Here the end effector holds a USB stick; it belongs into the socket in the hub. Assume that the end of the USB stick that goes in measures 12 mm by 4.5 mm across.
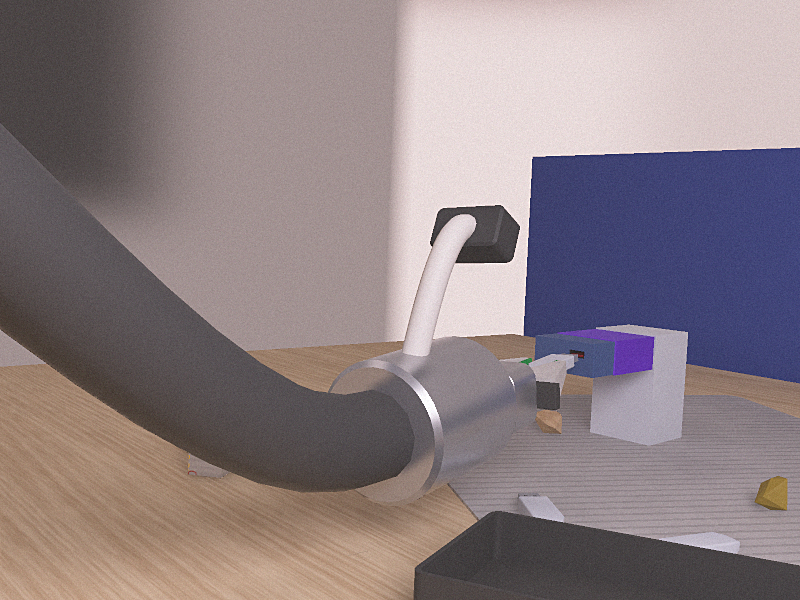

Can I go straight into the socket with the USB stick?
Not yet. Tilt the USB stick's tail end 7 degrees toward the top of the picture and 11 degrees further from the camera, pivoting on its leading end. Twist it 2 degrees clockwise, as seen from its tail end. Move the USB stick 1.6 mm toward the top of the picture and 1.6 mm further from the camera. Then guide it straight in.
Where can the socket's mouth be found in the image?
(576, 354)
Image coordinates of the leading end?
(570, 357)
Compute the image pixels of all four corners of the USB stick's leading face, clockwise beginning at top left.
(562, 353), (578, 354), (578, 361), (562, 359)
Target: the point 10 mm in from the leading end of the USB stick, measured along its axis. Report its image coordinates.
(563, 359)
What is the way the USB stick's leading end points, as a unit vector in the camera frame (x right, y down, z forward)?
[0.56, -0.13, 0.82]
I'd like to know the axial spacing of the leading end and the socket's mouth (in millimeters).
10.2 mm
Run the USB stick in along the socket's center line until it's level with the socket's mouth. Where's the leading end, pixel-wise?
(579, 356)
